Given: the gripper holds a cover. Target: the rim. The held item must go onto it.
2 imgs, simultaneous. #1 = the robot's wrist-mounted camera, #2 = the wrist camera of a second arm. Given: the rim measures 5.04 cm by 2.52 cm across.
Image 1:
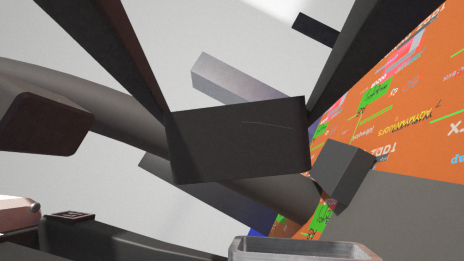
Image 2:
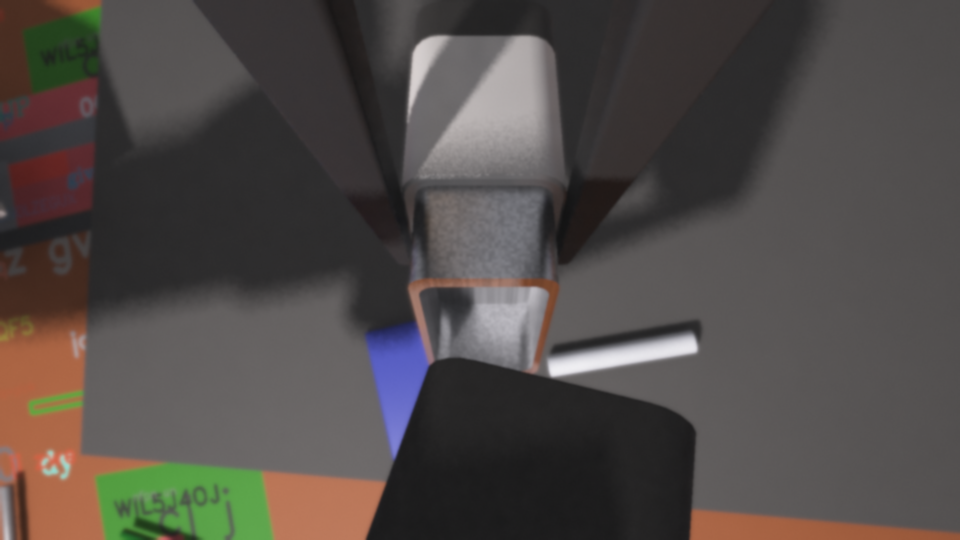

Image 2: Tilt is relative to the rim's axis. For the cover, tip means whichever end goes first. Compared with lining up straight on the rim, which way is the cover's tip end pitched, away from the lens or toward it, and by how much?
Away from the lens, 7.6°

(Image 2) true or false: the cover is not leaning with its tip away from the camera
false

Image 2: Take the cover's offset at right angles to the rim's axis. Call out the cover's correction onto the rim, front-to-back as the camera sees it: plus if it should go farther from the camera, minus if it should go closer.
+22 mm

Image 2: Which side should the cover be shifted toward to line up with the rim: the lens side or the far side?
the far side

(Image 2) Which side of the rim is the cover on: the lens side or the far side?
the lens side

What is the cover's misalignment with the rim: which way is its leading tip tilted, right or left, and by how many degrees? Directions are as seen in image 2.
Right, 15.2 degrees

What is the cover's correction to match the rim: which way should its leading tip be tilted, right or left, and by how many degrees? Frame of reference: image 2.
Left, 15.2 degrees

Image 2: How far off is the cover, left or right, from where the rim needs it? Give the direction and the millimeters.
9 mm right

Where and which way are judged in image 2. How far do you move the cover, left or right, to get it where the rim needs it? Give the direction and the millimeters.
9 mm left
